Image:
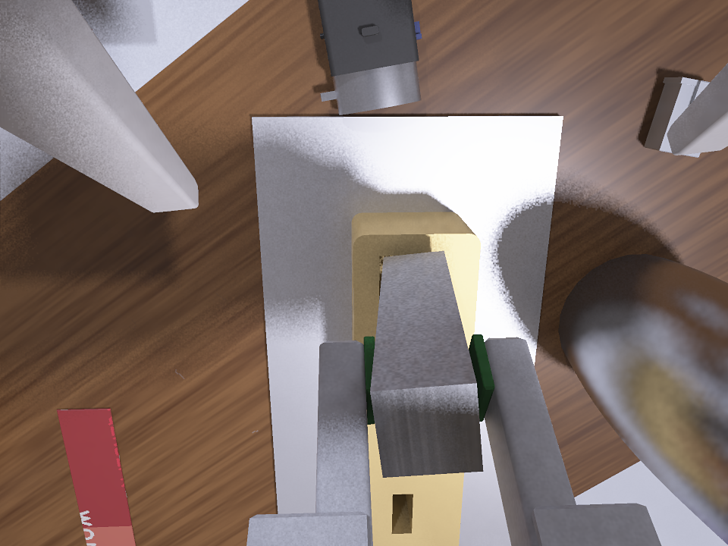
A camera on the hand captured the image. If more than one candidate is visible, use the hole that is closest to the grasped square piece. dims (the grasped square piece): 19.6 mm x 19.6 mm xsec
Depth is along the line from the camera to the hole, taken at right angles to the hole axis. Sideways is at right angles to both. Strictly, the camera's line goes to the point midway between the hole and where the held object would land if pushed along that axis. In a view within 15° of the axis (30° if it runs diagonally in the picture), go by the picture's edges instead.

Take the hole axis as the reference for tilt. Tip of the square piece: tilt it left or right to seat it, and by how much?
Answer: Left by 6°
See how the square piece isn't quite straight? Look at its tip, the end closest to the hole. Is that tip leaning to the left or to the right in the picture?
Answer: Right
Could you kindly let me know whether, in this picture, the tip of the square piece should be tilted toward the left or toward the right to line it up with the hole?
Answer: The tip should be tilted toward the left.
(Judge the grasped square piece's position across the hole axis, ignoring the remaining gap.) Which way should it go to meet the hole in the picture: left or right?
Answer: Left
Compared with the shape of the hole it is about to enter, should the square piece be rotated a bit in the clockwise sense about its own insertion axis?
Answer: Yes
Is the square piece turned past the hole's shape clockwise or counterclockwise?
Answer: counterclockwise
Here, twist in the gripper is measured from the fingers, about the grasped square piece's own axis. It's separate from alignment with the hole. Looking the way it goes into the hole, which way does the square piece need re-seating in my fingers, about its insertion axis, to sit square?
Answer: Clockwise
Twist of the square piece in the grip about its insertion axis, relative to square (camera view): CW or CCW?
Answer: CCW
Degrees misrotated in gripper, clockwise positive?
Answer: -8°
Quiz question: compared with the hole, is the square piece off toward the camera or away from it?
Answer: Toward it
